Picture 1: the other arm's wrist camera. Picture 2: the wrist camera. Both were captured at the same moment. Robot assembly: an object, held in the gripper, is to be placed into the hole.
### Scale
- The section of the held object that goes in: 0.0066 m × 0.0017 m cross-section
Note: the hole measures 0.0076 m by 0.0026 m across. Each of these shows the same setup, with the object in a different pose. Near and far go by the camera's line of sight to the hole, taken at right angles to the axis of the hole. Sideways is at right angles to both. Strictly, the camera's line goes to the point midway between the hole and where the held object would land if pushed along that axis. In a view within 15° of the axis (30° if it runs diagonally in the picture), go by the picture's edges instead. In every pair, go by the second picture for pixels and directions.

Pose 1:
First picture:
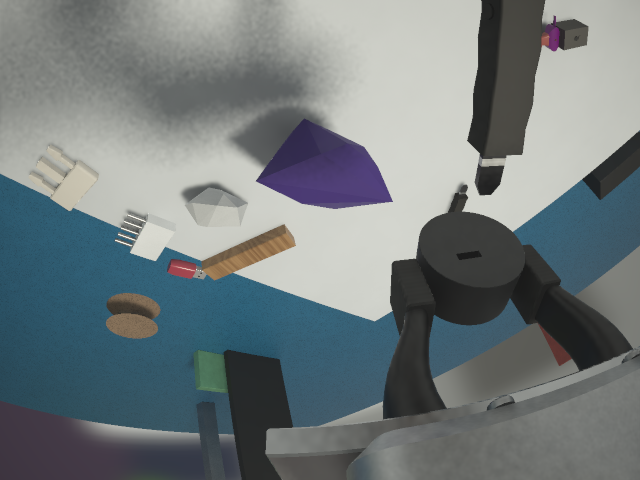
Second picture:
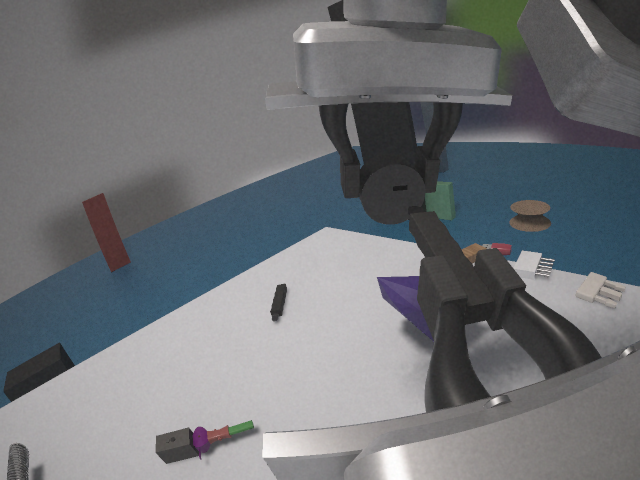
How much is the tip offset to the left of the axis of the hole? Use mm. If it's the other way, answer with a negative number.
0
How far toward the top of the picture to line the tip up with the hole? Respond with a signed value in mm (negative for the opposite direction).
0
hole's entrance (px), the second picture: [400, 188]
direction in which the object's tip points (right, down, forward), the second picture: [-0.07, -0.53, 0.84]

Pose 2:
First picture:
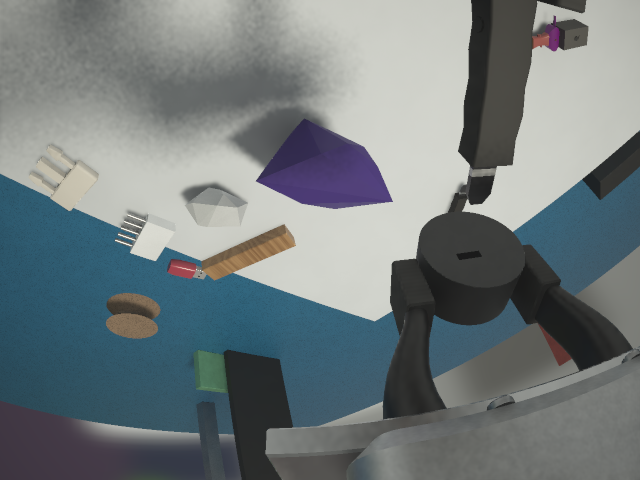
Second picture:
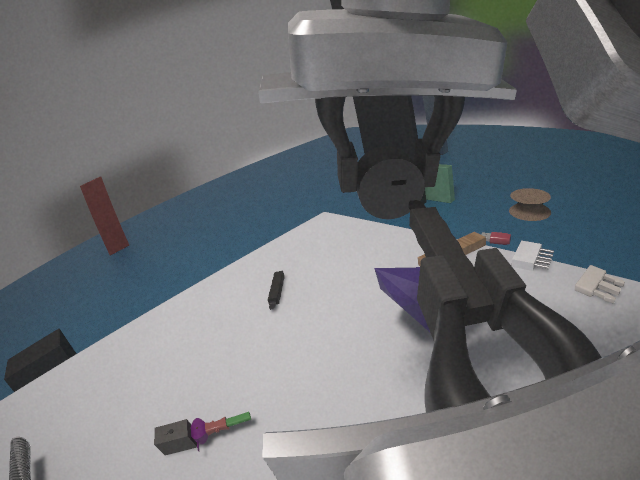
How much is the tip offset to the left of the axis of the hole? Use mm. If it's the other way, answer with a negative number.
-1
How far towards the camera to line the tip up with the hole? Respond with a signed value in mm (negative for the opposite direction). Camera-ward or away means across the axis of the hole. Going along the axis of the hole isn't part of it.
1
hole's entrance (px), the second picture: [398, 182]
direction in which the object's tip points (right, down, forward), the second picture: [-0.07, -0.58, 0.81]

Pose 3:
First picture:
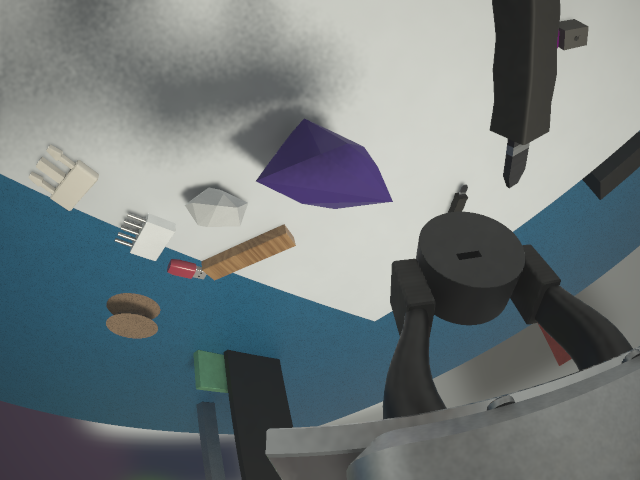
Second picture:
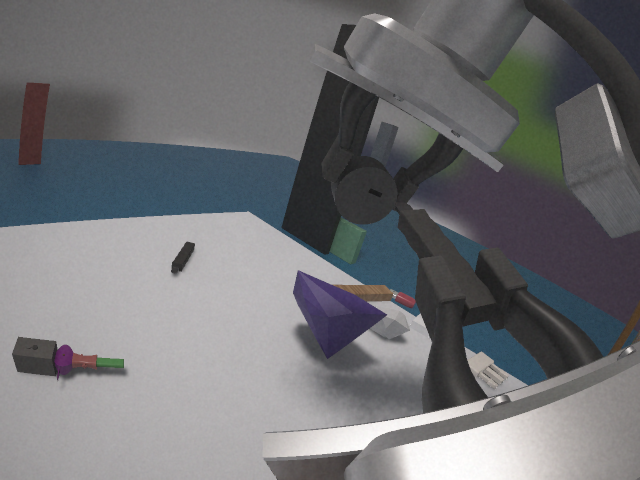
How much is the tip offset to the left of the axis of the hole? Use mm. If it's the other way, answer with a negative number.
-7
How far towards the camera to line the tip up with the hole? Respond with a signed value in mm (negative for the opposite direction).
-5
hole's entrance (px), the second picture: [375, 192]
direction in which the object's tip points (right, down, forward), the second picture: [-0.18, -0.56, 0.81]

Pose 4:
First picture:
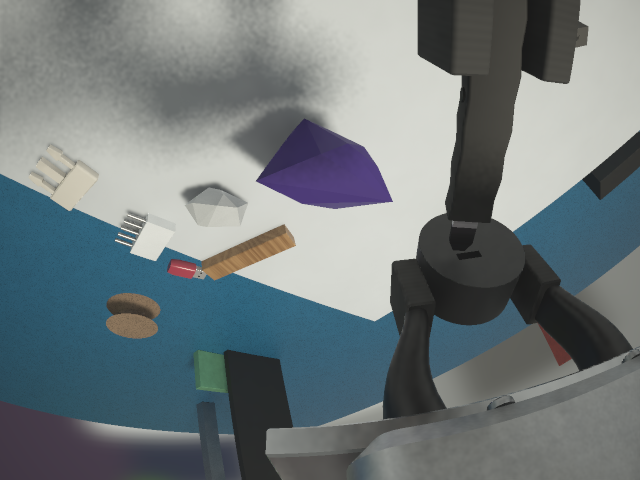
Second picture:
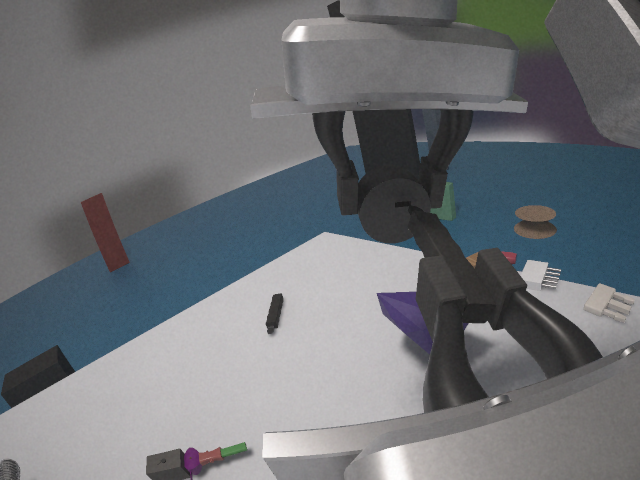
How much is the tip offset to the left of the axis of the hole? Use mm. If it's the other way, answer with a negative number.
-3
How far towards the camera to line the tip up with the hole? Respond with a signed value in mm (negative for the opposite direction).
2
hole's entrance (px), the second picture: [403, 204]
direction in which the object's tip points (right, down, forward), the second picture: [-0.07, -0.53, 0.84]

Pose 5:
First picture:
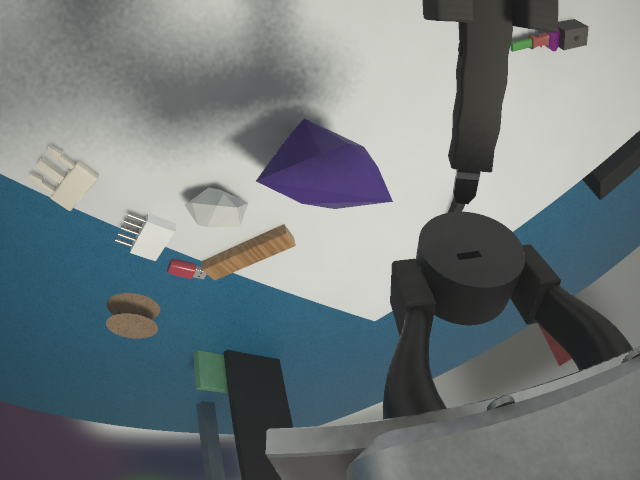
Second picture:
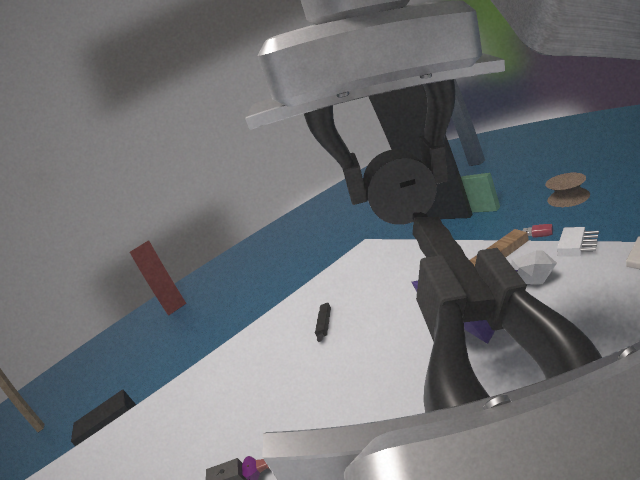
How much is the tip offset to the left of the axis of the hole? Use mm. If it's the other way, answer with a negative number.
-3
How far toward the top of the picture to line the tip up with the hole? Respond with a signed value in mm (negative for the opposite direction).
10
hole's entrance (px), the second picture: [407, 183]
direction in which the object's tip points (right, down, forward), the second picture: [-0.02, -0.48, 0.88]

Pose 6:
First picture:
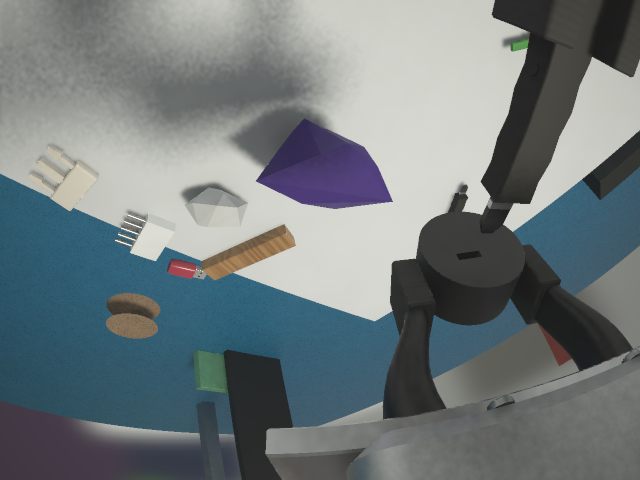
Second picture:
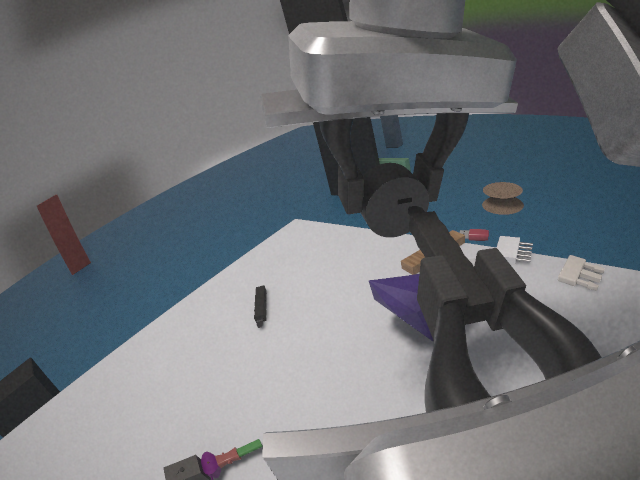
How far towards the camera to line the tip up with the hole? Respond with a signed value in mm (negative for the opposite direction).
-3
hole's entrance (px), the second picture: [404, 200]
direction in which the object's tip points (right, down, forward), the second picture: [-0.07, -0.53, 0.84]
